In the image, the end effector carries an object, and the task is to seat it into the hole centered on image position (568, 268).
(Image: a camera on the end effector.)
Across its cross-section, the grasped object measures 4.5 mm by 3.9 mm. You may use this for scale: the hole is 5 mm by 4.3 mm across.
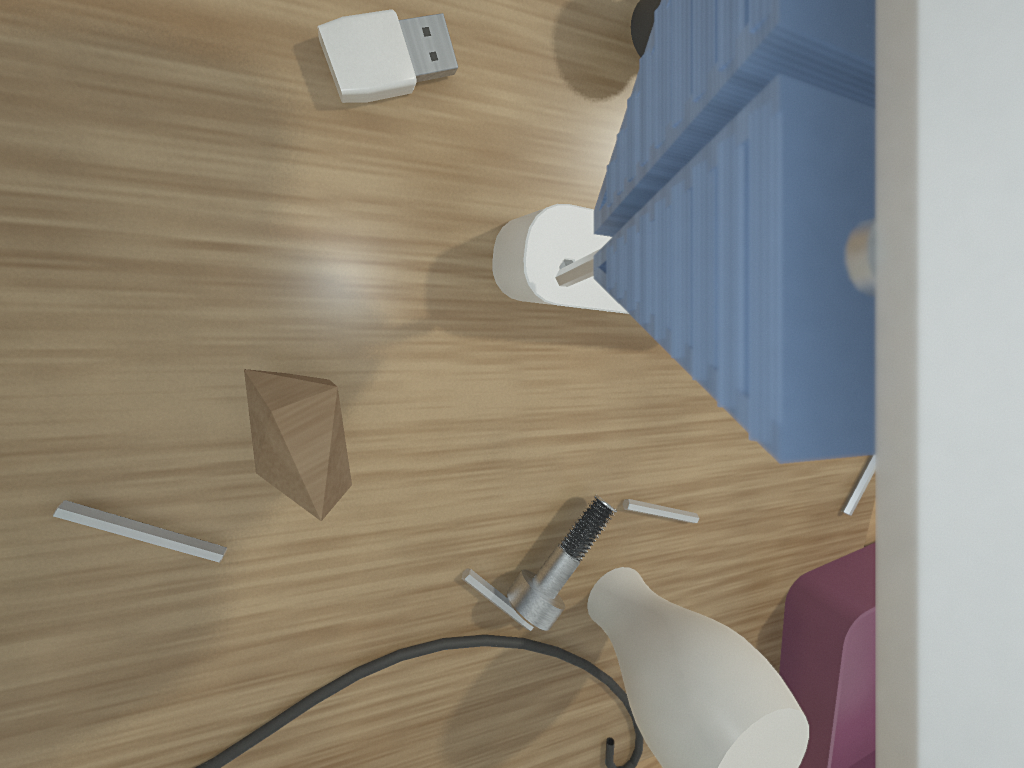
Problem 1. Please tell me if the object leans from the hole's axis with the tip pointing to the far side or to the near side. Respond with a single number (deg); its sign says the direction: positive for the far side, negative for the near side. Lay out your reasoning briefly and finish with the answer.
Tip at x=562, y=278
10 mm back along its center line: x=584, y=268
If it were straight, that would be at x=583, y=278
The difference has a component of 1.4 px to the far side
At about 4.0 px/mm, that's 1.4 / 4.0 = 0.4 mm
Its tail end leans asin(0.4 / 10) = 2° that way, so its tip points to the near side
Answer: -2

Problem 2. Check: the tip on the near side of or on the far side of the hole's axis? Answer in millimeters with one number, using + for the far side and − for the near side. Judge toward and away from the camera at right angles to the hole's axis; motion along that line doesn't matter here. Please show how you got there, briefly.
Tip at x=562, y=278, hole at x=568, y=268
Gap along the axis ≈ 7.1 mm
Pushed straight in, it lands at x=550, y=278
Its miss has a component of 18.0 px to the near side
Scale that way ≈ 3.5 px/mm
Offset = 18.0 / 3.5 = 5.1 mm
Answer: -5.1

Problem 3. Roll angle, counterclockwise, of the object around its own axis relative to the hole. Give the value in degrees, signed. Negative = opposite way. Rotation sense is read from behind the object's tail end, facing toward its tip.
2

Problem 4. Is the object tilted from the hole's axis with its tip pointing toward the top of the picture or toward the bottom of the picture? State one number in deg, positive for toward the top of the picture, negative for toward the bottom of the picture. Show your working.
Tip at x=562, y=278
10 mm back along its center line: x=584, y=268
If it were straight, that would be at x=583, y=278
The difference has a component of 9.9 px toward the top of the picture
At about 4.68 px/mm, that's 9.9 / 4.68 = 2.1 mm
Its tail end leans asin(2.1 / 10) = 12° that way, so its tip points toward the bottom of the picture
Answer: -12
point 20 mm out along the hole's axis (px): x=611, y=265
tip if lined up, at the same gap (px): x=581, y=267
